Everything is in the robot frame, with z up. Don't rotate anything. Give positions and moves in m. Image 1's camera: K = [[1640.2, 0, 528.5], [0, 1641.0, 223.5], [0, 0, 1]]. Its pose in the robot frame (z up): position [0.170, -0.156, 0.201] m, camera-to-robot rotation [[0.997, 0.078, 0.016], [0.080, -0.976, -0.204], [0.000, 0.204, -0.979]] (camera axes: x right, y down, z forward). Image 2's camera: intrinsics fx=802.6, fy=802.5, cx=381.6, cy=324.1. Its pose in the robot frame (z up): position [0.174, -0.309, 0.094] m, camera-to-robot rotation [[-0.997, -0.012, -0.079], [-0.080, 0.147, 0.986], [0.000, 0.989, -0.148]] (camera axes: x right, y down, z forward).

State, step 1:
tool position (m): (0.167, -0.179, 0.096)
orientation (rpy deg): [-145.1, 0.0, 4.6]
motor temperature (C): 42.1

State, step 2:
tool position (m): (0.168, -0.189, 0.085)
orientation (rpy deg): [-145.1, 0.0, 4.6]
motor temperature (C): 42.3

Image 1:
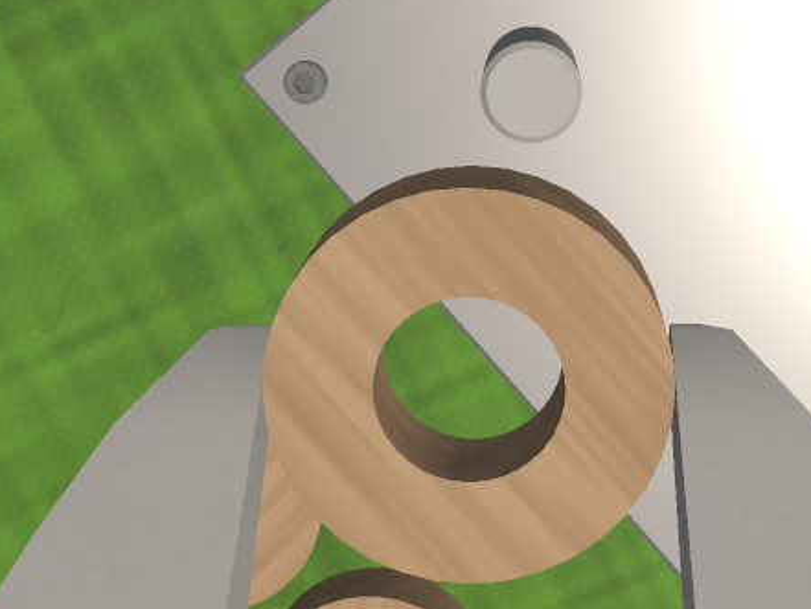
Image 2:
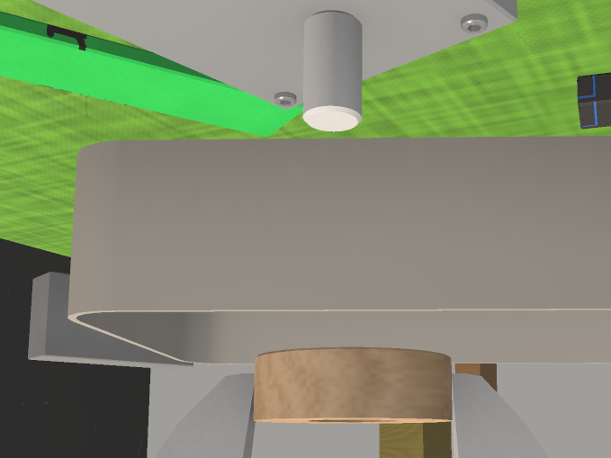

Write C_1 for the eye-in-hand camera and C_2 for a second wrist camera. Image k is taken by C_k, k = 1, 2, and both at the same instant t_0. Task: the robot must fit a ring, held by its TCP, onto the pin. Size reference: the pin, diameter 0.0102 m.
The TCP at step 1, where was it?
(0.167, -0.179, 0.096)
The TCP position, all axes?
(0.168, -0.189, 0.085)
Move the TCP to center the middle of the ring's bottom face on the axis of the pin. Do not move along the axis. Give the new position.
(0.171, -0.174, 0.085)
